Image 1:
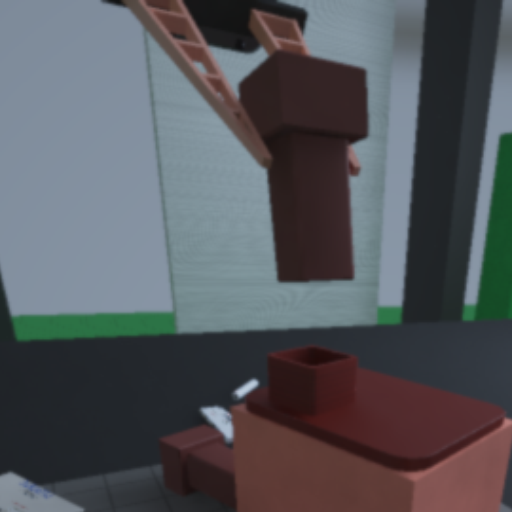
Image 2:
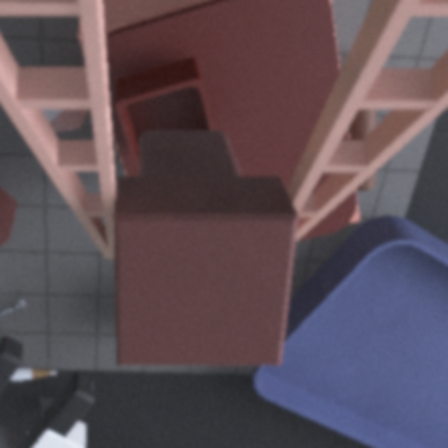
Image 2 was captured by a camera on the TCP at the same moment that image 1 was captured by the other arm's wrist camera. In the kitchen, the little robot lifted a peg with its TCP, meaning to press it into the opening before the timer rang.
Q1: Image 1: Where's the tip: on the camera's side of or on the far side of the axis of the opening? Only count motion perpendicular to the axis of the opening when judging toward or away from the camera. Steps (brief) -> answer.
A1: Image 1: tip at x=315, y=281, opening at x=312, y=355
Image 2: tip at x=182, y=171, opening at x=169, y=131
Let g be the gap along the axis, d the offset away from image 1's camera, and s the offset to the right in image 1
s ≈ 1.1 mm
In image 1 it looks 31.6 mm out along the axis: 0.97 g + 0.24 d = 31.6
In image 2 it looks 12.6 mm out along the axis: 0.42 g - 0.72 d + 0.56 s = 12.6
Solving: g = 32.1 mm, d = 2.1 mm
Answer: far side
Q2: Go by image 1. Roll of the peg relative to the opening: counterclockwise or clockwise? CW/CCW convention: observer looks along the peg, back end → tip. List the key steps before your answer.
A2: Across its tip, its midline runs from x=290, y=282 to x=339, y=280
Matched to the opening, that would run from x=295, y=282 to x=334, y=280
So it's rolled about 17° clockwise
Answer: clockwise
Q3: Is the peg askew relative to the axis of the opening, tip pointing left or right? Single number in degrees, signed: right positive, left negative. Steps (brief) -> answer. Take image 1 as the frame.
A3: Tip at x=315, y=281
50 mm back along its center line: x=306, y=149
If it were straight, that would be at x=316, y=147
The difference has a component of 11.0 px left
At about 2.56 px/mm, that's 11.0 / 2.56 = 4.3 mm
Its back end leans asin(4.3 / 50) = 5° that way, so its tip points right
Answer: 5
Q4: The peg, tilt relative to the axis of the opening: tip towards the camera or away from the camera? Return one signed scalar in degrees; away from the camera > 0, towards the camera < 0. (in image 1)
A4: -6
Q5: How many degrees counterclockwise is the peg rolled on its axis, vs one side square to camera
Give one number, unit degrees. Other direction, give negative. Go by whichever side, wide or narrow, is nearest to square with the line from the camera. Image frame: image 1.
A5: 29
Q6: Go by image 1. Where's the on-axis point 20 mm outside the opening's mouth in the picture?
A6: x=313, y=310
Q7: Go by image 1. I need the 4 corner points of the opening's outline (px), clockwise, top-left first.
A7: x=270, y=354, x=312, y=346, x=354, y=357, x=312, y=366
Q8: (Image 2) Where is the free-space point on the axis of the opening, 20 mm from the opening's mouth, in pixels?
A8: x=173, y=157
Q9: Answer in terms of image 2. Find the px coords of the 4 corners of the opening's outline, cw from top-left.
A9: x=120, y=106, x=198, y=83, x=216, y=154, x=142, y=174
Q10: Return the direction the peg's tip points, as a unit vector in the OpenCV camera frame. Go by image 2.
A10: [-0.01, -0.46, 0.89]
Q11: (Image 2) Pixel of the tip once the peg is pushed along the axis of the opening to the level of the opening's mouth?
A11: x=175, y=127
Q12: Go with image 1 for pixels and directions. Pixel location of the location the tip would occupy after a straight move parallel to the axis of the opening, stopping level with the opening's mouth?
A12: x=315, y=354
